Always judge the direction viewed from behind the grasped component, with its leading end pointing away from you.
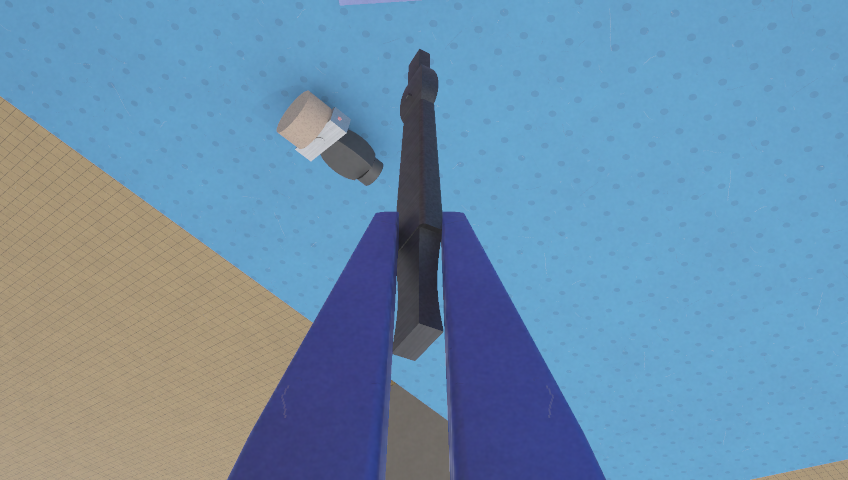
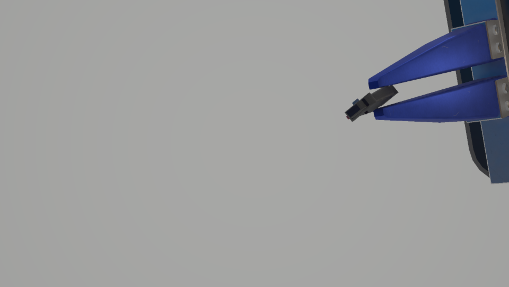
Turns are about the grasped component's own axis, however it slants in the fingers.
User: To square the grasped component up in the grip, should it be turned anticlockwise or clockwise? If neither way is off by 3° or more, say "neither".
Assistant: anticlockwise
